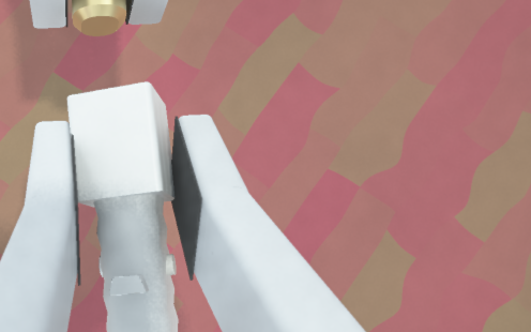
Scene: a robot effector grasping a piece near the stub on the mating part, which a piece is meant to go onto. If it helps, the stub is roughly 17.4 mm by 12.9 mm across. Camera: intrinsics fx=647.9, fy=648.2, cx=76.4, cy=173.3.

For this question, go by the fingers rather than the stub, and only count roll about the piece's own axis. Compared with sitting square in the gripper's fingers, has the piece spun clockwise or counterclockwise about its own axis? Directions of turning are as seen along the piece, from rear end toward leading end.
Counterclockwise

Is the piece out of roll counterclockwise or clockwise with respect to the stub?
Counterclockwise

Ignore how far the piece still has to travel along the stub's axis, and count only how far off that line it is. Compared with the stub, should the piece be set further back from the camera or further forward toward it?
Further forward

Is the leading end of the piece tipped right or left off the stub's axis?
Left

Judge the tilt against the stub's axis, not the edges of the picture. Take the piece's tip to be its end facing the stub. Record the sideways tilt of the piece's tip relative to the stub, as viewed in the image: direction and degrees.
Left, 2.9°

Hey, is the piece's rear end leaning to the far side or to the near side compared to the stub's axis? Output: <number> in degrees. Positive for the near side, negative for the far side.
0.6

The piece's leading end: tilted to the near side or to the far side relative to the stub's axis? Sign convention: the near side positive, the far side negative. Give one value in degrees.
-0.6
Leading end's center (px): (118, 100)
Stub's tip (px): (99, 26)
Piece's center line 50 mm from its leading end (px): (141, 309)
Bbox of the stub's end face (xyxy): [81, 15, 118, 36]
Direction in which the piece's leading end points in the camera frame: [-0.10, -0.98, 0.16]
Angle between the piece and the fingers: 43.3°
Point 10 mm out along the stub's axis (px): (101, 66)
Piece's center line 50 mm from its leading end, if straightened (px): (130, 310)
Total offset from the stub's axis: 4.9 mm
